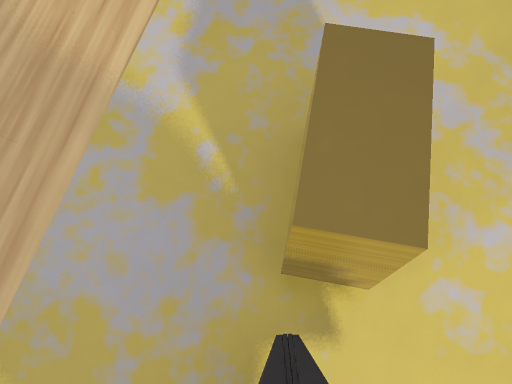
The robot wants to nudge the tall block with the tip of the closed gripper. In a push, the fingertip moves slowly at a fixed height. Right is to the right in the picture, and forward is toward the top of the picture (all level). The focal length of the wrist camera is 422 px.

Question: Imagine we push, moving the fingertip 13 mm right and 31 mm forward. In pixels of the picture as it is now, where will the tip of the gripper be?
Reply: (319, 251)

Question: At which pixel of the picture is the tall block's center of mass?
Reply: (349, 169)

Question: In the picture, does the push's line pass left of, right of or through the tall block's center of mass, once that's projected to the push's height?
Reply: Through it

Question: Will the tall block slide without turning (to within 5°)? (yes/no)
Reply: yes
